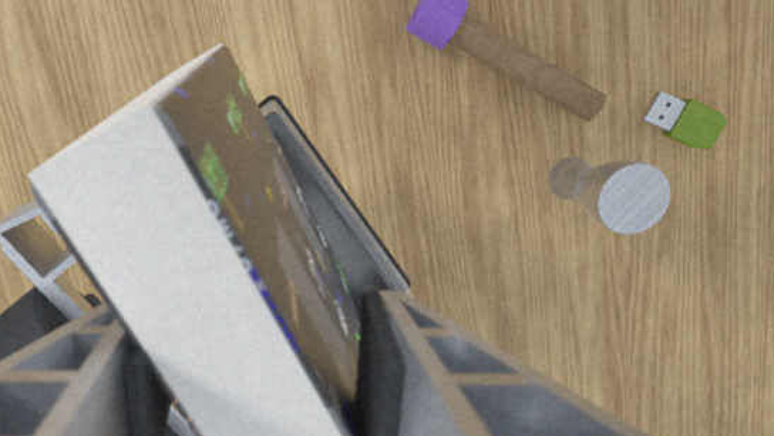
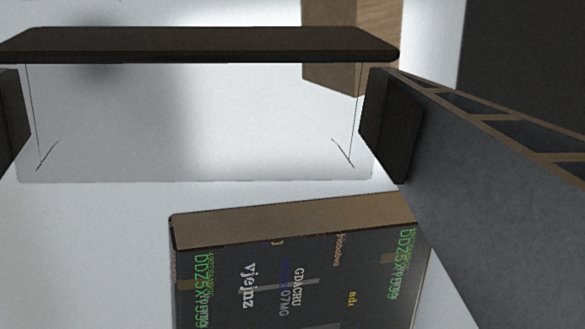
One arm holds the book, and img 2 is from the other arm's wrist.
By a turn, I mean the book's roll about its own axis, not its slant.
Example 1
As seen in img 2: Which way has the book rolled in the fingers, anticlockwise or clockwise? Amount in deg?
Clockwise, 29°

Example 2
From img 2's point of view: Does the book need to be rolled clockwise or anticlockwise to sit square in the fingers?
Anticlockwise

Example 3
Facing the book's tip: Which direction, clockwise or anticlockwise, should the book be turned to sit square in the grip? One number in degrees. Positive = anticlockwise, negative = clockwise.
29

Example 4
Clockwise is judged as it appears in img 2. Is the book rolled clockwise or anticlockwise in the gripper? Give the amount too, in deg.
Clockwise, 29°
